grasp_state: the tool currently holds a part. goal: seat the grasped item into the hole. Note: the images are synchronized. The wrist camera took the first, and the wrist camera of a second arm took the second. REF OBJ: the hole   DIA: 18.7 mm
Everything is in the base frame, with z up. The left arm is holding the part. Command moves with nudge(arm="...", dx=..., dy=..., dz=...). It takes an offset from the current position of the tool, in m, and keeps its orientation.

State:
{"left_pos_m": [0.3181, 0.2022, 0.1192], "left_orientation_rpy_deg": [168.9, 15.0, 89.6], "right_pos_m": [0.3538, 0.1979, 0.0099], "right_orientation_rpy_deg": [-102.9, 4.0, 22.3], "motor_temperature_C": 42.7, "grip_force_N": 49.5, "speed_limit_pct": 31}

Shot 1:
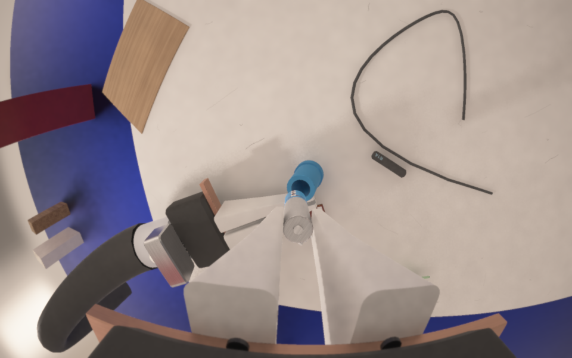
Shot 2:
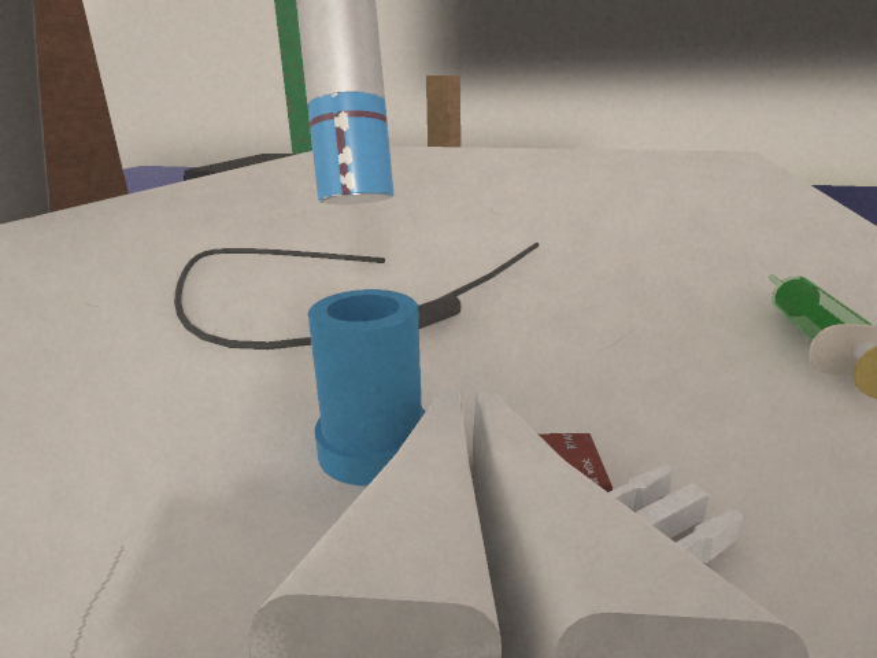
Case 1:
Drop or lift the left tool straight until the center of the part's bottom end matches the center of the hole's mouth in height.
nudge(arm="left", dx=0.0000, dy=0.0000, dz=-0.0272)

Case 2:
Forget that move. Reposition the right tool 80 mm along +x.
nudge(arm="right", dx=0.0800, dy=0.0000, dz=0.0000)
